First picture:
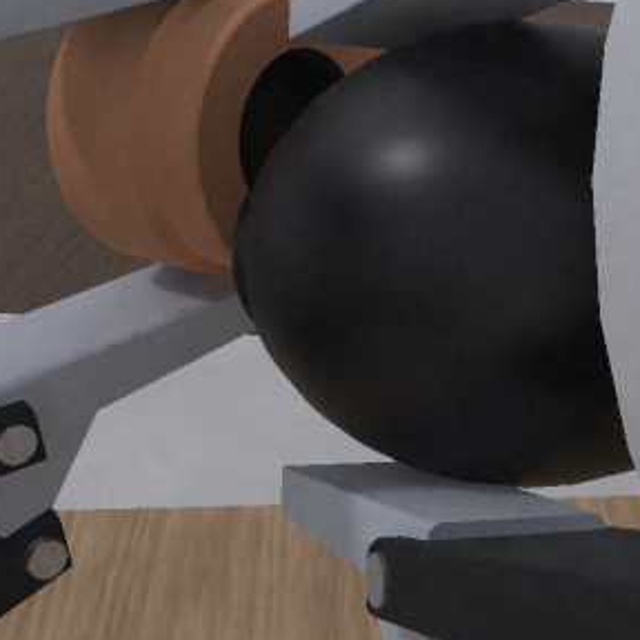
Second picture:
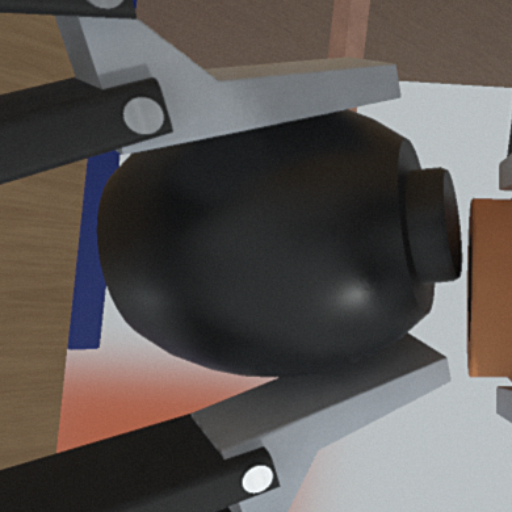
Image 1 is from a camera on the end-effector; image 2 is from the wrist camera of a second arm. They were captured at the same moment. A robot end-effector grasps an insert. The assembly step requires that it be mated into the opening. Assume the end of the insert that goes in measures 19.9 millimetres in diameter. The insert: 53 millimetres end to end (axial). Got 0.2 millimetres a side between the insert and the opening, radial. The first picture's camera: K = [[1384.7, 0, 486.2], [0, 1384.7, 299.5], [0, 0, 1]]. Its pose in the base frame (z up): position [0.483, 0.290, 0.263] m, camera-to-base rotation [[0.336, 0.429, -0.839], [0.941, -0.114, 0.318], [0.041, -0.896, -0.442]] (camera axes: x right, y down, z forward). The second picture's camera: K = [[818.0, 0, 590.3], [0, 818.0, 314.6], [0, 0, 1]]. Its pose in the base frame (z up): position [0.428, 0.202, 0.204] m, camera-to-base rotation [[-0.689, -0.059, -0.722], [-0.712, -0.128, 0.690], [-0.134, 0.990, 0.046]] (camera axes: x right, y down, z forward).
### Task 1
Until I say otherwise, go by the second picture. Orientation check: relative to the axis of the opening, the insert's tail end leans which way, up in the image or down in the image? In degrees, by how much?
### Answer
7° down
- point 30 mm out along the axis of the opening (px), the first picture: (515, 169)
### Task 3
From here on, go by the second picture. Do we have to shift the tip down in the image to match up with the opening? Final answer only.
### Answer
yes
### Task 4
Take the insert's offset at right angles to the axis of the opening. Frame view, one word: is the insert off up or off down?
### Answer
up
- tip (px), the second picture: (453, 224)
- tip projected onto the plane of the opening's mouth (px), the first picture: (263, 250)
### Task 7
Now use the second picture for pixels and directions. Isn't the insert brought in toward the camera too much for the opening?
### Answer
Yes
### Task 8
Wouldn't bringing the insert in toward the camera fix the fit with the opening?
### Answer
No
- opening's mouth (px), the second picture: (469, 288)
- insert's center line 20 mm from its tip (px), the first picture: (437, 255)
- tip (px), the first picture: (284, 254)
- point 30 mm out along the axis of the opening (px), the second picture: (300, 285)
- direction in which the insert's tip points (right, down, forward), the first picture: [-0.88, -0.02, 0.47]
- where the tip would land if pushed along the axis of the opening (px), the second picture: (472, 224)
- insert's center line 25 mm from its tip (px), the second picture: (309, 237)
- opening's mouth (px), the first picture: (300, 135)
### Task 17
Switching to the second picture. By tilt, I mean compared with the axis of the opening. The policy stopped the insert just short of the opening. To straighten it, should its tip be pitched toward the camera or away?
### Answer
Its tip should be pitched away from the camera.
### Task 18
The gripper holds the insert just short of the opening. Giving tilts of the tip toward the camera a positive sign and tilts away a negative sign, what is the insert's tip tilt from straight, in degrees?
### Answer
+9°
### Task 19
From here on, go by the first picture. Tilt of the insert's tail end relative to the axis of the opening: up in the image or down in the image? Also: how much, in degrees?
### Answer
10° up
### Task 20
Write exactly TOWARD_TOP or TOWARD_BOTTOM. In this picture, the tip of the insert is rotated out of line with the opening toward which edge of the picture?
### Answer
TOWARD_BOTTOM
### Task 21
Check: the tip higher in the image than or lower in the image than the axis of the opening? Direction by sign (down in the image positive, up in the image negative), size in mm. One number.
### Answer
+13.8
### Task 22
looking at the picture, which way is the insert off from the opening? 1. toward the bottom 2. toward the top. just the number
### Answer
1
